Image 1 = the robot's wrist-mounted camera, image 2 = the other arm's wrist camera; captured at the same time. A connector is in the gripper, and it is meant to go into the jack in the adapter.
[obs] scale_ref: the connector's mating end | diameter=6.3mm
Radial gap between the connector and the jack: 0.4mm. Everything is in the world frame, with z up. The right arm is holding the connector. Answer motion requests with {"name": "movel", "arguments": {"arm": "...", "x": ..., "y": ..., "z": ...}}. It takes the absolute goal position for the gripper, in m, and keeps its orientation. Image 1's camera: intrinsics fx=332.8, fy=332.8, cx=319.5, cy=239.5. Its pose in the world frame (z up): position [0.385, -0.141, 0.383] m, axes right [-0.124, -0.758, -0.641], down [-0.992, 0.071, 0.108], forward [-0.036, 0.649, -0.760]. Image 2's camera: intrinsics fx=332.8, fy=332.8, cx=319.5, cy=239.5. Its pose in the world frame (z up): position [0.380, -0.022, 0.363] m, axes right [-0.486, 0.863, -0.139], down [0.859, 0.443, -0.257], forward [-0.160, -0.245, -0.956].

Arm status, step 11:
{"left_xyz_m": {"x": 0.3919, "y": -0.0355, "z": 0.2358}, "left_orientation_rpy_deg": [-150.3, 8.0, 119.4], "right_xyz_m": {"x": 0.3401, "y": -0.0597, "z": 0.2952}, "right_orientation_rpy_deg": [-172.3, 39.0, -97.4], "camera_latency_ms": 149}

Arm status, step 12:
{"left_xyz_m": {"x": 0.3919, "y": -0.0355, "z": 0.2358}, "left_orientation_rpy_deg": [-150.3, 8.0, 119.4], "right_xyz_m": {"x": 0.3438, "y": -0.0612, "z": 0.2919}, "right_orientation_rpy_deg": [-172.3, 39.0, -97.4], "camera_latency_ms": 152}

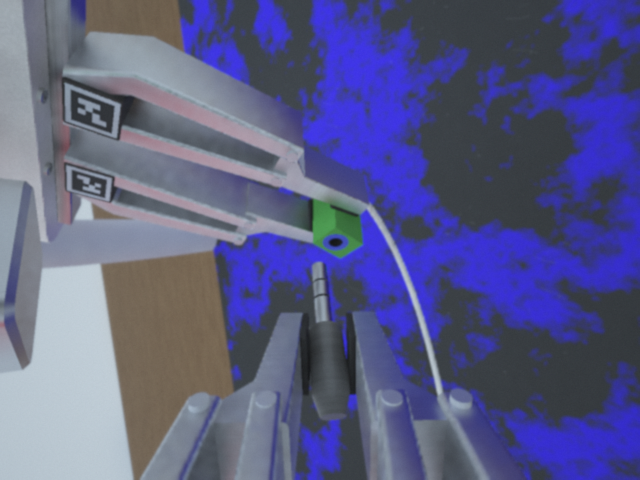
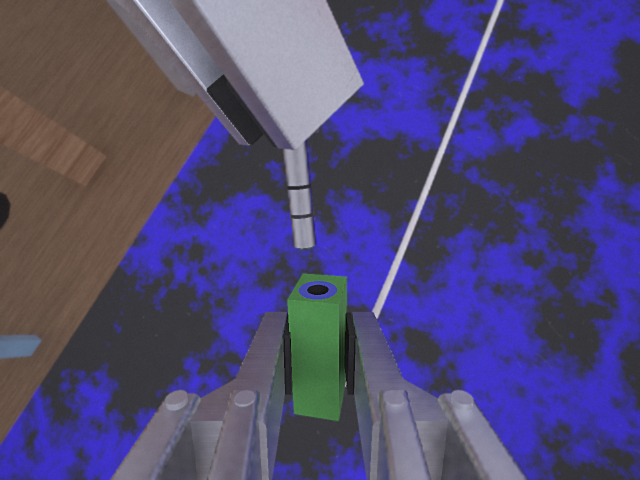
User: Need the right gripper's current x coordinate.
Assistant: 0.3438 m

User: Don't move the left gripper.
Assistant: {"name": "movel", "arguments": {"arm": "left", "x": 0.3919, "y": -0.0355, "z": 0.2358}}
